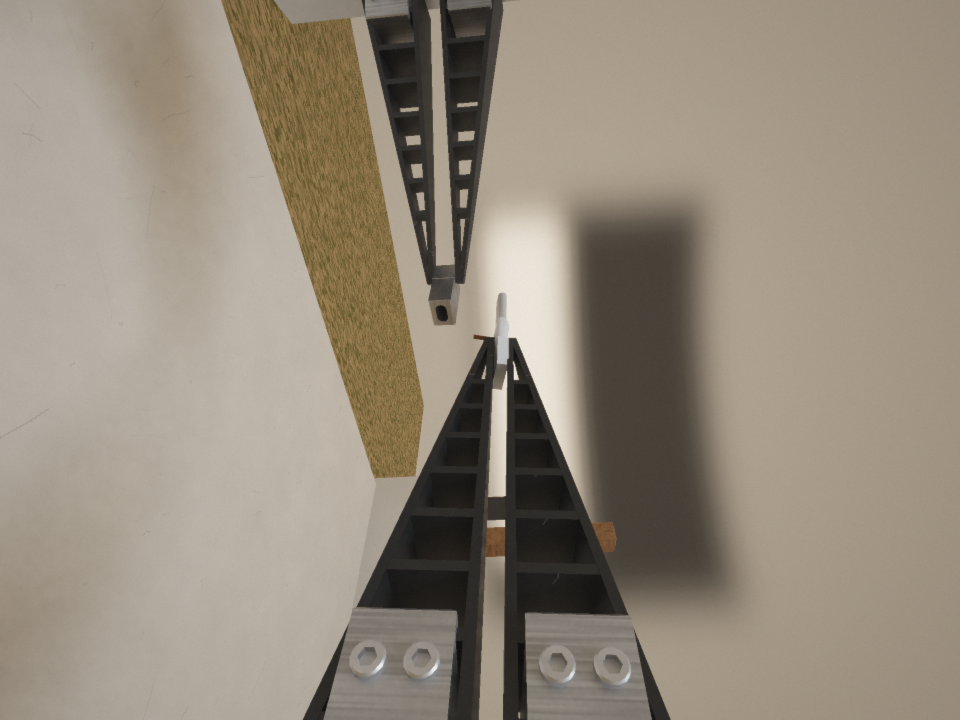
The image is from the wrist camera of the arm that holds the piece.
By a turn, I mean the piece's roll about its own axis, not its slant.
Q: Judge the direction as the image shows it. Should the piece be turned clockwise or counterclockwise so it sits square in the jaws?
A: counterclockwise

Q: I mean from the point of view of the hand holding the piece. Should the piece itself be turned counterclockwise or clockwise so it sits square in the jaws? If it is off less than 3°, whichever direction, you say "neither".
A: counterclockwise

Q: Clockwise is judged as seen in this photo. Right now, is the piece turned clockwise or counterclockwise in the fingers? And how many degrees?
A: clockwise, 10°

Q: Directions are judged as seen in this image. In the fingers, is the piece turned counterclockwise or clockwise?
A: clockwise
